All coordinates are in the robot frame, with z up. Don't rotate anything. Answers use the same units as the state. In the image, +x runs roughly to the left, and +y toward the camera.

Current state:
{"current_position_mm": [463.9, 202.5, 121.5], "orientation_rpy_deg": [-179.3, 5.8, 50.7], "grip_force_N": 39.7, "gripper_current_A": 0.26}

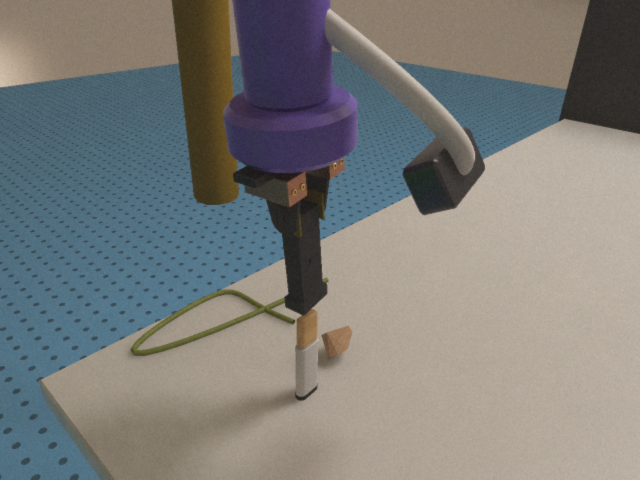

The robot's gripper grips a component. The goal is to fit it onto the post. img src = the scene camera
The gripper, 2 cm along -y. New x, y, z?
[463.9, 182.5, 121.5]
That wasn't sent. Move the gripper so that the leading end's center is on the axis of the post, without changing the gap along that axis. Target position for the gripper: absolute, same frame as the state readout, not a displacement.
[463.5, 202.8, 121.5]
